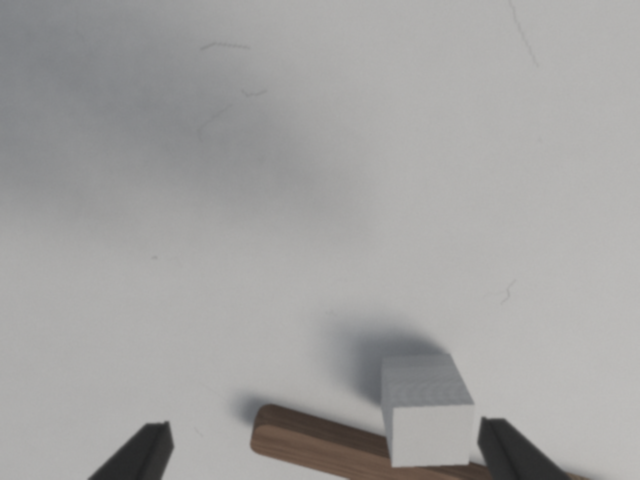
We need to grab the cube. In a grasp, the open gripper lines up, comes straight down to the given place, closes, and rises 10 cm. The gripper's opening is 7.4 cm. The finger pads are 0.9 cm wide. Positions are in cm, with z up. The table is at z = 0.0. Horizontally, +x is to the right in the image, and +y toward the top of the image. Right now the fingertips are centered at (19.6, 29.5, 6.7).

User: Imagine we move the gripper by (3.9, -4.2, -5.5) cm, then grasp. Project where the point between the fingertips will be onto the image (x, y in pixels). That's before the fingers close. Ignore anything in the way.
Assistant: (418, 399)

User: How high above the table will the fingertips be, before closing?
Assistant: 1.2 cm

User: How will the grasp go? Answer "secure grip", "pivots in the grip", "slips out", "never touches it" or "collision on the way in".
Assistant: secure grip

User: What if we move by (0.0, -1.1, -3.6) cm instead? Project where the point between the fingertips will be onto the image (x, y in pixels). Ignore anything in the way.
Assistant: (323, 368)

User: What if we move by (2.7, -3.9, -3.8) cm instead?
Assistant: (397, 426)
